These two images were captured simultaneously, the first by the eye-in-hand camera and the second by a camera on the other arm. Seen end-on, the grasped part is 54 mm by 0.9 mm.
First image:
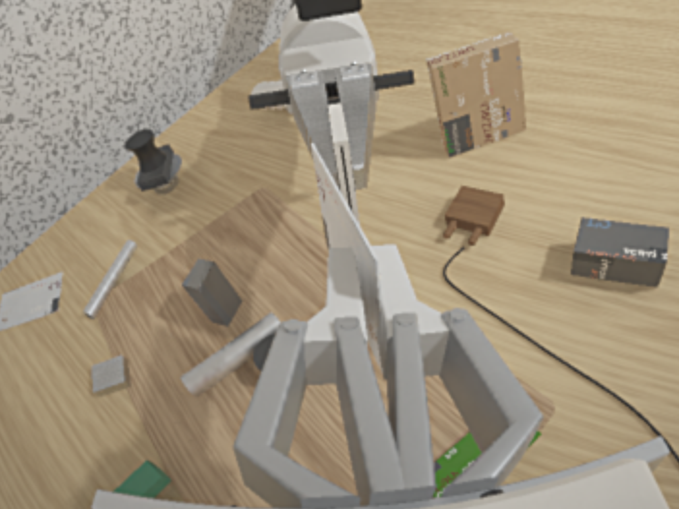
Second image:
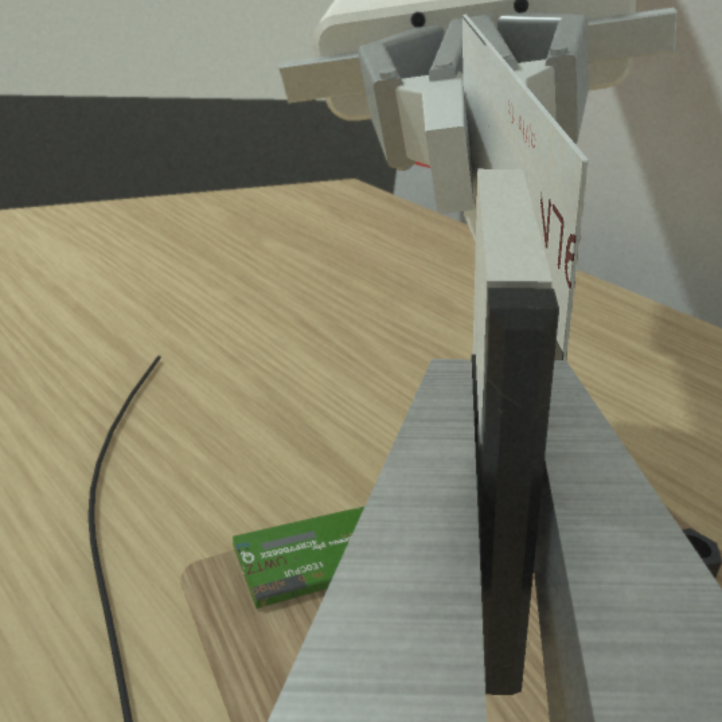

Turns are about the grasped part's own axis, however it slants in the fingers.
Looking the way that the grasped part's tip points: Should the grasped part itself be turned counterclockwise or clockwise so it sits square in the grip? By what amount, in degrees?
6° clockwise
